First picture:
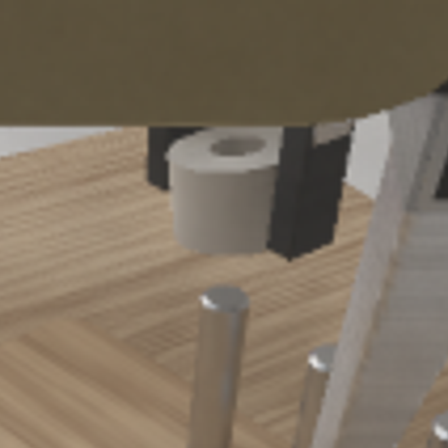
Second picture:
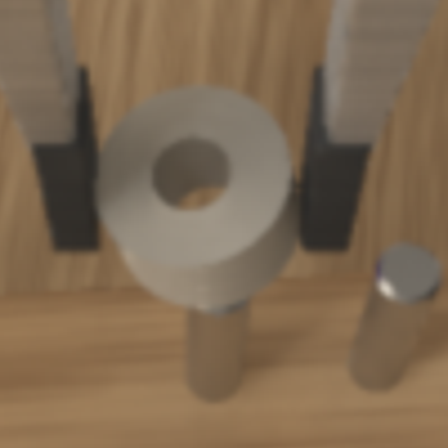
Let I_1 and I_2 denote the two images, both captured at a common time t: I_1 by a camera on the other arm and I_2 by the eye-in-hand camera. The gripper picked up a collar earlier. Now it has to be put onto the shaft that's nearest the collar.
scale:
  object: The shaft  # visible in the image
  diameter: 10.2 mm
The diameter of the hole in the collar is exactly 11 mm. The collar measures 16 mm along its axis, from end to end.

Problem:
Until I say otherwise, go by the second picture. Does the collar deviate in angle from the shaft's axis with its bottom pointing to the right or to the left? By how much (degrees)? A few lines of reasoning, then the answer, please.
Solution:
Bottom at (210, 221)
10 mm back along its center line: (198, 192)
If it were straight, that would be at (211, 189)
The difference has a component of 12.7 px to the left
At about 7.24 px/mm, that's 12.7 / 7.24 = 1.8 mm
Its rear end leans asin(1.8 / 10) = 10° that way, so its bottom points to the right
Answer: 10° right
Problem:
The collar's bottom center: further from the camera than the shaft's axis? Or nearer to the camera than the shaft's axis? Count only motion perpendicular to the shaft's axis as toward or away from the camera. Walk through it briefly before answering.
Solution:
The second picture: bottom at (210, 221), shaft at (220, 282)
The first picture: bottom at (241, 229), shaft at (226, 295)
Let g be the gap along the axis, d the offset away from the second picture's camera, and s the offset to the right in the second picture
s ≈ -2.0 mm
In the second picture it looks 8.6 mm out along the axis: 0.4 g + 0.91 d + 0.01 s = 8.6
In the first picture it looks 13.0 mm out along the axis: 0.86 g + 0.35 d - 0.36 s = 13.0
Solving: g = 12.7 mm, d = 3.9 mm
Answer: further
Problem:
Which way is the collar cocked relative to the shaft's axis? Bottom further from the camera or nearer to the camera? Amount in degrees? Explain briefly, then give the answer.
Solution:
Bottom at (210, 221)
10 mm back along its center line: (198, 192)
If it were straight, that would be at (211, 189)
The difference has a component of 3.5 px nearer to the camera
At about 6.43 px/mm, that's 3.5 / 6.43 = 0.5 mm
Its rear end leans asin(0.5 / 10) = 3° that way, so its bottom points further from the camera
Answer: 3° further
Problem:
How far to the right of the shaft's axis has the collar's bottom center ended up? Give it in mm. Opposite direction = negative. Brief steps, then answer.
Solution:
Bottom at (210, 221), shaft at (220, 282)
Gap along the axis ≈ 12.7 mm
Pushed straight on, it lands at (208, 258)
Its miss has a component of 12.9 px to the left
Scale that way ≈ 6.59 px/mm
Offset = 12.9 / 6.59 = 2.0 mm
Answer: -2.0
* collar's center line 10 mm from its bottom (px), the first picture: (238, 178)
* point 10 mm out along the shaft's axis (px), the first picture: (231, 251)
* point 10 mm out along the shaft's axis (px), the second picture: (221, 254)
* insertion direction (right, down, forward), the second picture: [-0.01, 0.43, 0.90]
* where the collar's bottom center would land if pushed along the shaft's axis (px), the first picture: (234, 286)
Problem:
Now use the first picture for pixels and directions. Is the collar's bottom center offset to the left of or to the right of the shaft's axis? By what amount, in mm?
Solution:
1.4 mm right
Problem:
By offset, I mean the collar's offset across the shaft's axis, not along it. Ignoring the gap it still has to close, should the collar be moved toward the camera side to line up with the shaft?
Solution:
Yes
